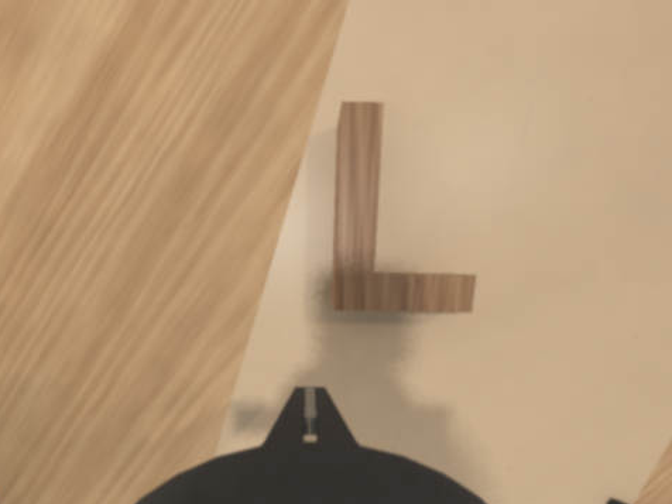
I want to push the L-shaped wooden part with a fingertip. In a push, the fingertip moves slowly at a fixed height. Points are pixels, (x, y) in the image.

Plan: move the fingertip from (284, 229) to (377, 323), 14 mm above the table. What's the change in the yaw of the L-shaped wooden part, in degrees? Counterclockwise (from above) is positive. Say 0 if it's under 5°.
24
